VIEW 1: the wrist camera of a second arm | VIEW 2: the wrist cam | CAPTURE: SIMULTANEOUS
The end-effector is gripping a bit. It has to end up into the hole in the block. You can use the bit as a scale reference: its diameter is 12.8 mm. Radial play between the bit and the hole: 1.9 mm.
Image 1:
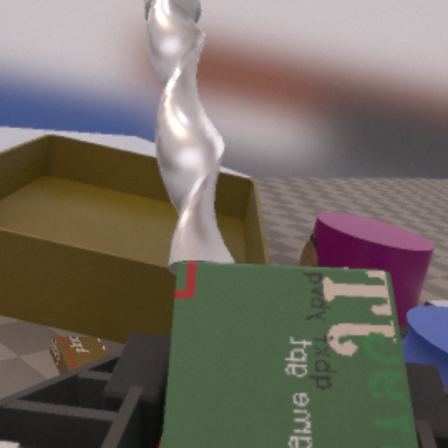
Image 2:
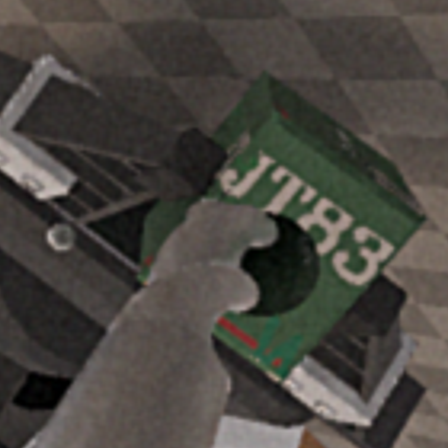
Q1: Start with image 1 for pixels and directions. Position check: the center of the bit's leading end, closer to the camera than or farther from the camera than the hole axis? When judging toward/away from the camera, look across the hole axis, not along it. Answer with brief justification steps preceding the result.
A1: Image 1: leading end at (205, 271), hole at (268, 314)
Image 2: leading end at (231, 224), hole at (262, 264)
Let g be the gap along the axis, d the offset away from image 1's camera, and s the offset to the right in image 1
s ≈ -9.6 mm
In image 1 it looks 6.6 mm out along the axis: 0.87 g - 0.5 d - 0.03 s = 6.6
In image 2 it looks -3.4 mm across the axis (right is positive): 0.74 d + 0.67 s = -3.4
Solving: g = 9.6 mm, d = 4.1 mm
Answer: Farther

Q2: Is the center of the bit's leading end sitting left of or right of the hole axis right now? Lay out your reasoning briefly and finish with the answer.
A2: Leading end at (205, 271), hole at (268, 314)
Gap along the axis ≈ 9.7 mm
Pushed straight in, it lands at (202, 326)
Its miss has a component of 65.8 px left
Scale that way ≈ 6.84 px/mm
Offset = 65.8 / 6.84 = 9.6 mm
Answer: Left

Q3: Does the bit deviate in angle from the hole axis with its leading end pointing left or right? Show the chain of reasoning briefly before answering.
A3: Leading end at (205, 271)
50 mm back along its center line: (180, 67)
If it were straight, that would be at (216, 69)
The difference has a component of 35.8 px left
At about 4.8 px/mm, that's 35.8 / 4.8 = 7.5 mm
Its rear end leans asin(7.5 / 50) = 9° that way, so its leading end points right
Answer: Right
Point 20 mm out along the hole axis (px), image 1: (266, 206)
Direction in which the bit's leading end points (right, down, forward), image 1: [0.10, 0.74, -0.66]
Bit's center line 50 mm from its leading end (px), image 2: (184, 324)
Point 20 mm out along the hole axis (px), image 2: (270, 313)
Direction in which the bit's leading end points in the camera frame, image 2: [0.33, -0.12, 0.93]
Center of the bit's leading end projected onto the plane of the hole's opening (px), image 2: (229, 204)
